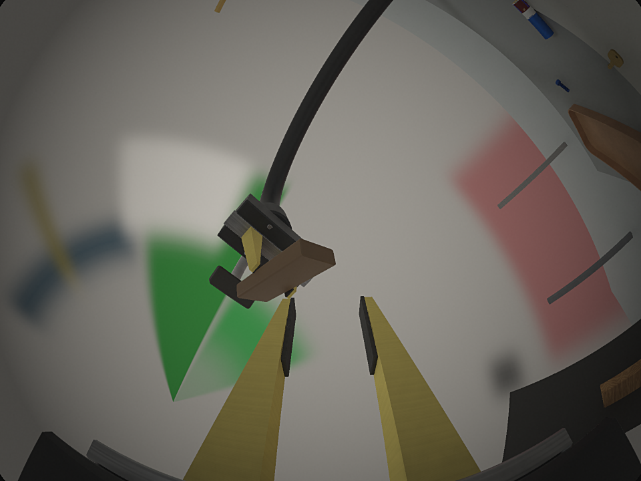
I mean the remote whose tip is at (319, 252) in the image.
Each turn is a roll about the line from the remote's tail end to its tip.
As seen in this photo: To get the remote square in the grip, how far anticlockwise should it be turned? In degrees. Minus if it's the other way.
-27
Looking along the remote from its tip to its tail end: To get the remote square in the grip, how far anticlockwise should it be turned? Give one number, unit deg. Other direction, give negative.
-27
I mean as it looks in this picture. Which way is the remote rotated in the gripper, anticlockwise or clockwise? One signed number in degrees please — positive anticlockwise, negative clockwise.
+27
